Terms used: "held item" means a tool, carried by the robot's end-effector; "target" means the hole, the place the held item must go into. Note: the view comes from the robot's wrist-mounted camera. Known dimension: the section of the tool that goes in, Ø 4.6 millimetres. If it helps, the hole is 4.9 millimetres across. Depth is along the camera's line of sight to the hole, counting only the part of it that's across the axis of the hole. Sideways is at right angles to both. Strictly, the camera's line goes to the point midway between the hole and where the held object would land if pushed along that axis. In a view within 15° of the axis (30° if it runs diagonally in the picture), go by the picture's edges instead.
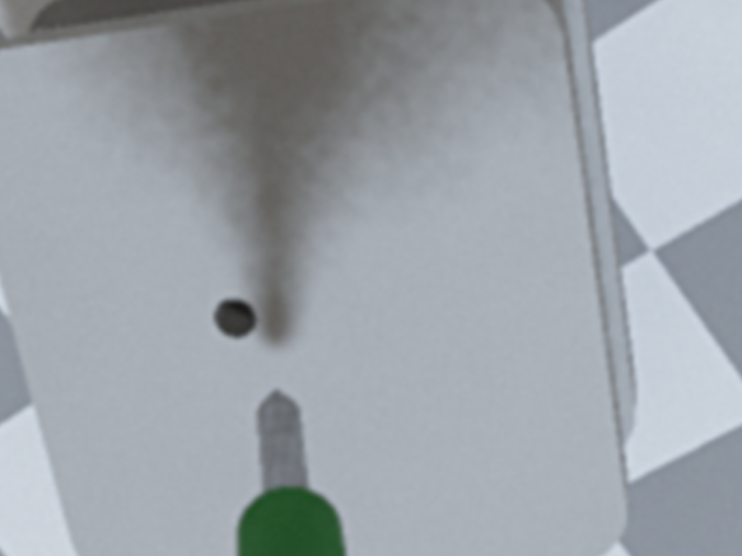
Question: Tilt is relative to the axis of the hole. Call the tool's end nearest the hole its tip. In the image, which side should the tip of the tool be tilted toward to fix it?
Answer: Right
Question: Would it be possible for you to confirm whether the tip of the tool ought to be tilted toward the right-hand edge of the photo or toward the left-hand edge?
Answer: It ought to be tilted toward the right-hand edge.
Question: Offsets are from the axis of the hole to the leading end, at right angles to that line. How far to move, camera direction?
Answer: 2.3 mm toward the camera.
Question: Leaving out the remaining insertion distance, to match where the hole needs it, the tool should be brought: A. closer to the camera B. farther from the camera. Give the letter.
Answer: A
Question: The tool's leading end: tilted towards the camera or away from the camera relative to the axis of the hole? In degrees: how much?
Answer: Away, 11°
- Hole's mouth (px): [234, 318]
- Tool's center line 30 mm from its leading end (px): [287, 506]
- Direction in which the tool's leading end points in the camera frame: [0.00, -0.34, 0.94]
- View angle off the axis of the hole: 28°
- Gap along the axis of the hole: 6.3 mm
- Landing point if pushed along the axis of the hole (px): [288, 367]
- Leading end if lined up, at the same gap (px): [221, 341]
